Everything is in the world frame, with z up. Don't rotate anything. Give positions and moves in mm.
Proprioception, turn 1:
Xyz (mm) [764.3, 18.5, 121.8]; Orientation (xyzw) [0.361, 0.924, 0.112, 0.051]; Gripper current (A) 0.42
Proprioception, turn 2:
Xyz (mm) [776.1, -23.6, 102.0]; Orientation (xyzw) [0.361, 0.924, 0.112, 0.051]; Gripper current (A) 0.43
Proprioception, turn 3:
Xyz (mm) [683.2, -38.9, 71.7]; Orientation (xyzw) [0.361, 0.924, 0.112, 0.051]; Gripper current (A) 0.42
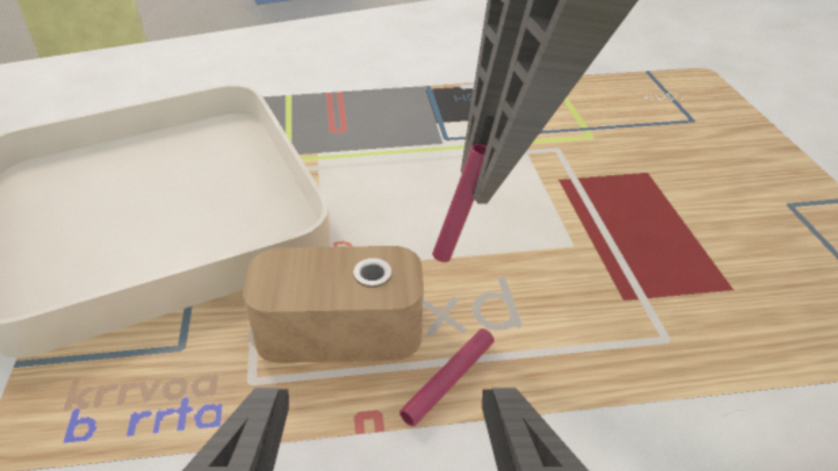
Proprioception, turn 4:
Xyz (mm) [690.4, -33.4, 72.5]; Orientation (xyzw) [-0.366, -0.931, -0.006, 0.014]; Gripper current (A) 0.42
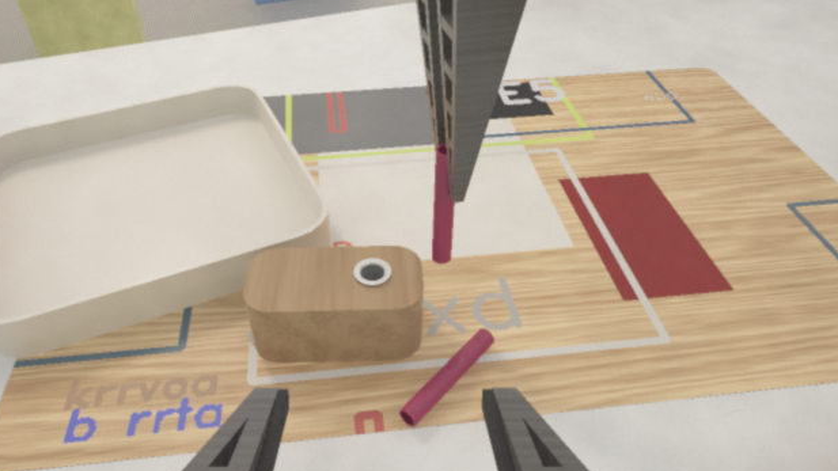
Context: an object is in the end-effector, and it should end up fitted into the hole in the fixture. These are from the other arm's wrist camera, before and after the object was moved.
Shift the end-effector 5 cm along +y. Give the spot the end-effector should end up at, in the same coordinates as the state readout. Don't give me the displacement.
[690.4, 16.6, 72.5]
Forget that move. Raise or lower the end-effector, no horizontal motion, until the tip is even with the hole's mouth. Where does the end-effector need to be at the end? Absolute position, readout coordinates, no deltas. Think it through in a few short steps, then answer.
Now at [690.4, -33.4, 72.5]
Move by [0.0, 0.0, -0.3]
x: 690.4 + 0.0 = 690.4
y: -33.4 + 0.0 = -33.4
z: 72.5 - 0.3 = 72.2
=> [690.4, -33.4, 72.2]
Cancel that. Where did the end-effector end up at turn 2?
[776.1, -23.6, 102.0]
